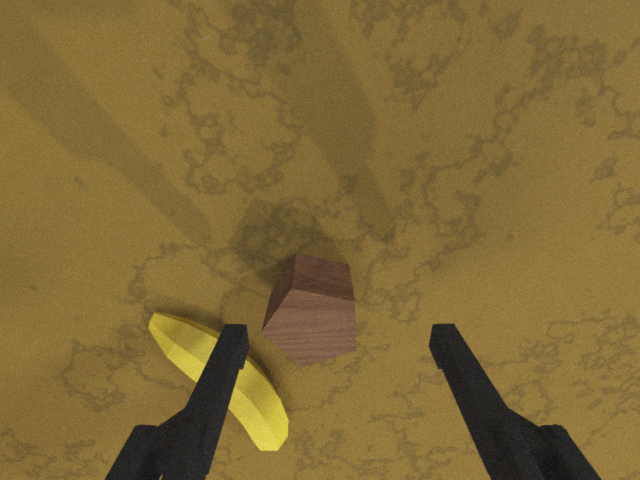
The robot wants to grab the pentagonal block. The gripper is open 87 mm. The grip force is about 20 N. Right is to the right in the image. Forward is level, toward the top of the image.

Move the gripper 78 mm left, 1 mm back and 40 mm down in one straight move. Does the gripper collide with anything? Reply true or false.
true
